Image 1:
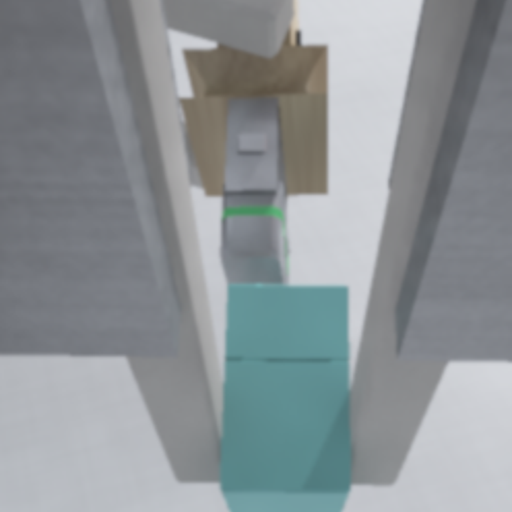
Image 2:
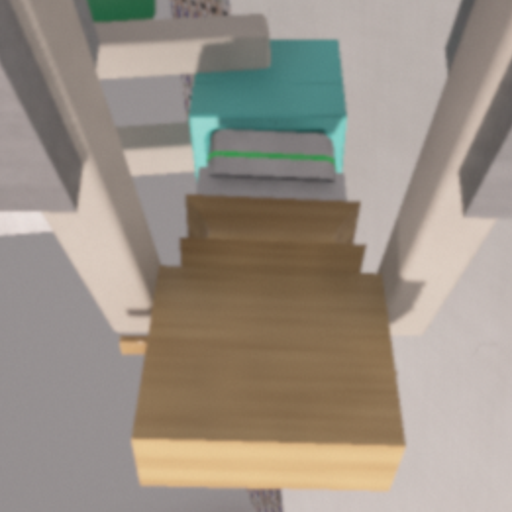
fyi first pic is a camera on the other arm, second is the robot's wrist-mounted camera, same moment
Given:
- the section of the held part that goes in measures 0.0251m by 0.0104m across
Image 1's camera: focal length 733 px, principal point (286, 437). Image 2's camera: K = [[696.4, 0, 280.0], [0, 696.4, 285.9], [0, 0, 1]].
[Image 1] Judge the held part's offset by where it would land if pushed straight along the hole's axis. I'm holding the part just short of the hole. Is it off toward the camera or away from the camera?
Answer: It's off away from the camera.
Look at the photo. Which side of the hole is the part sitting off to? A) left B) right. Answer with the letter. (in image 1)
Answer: A
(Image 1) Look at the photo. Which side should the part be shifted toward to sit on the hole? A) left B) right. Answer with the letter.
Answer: B
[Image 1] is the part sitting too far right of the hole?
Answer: no
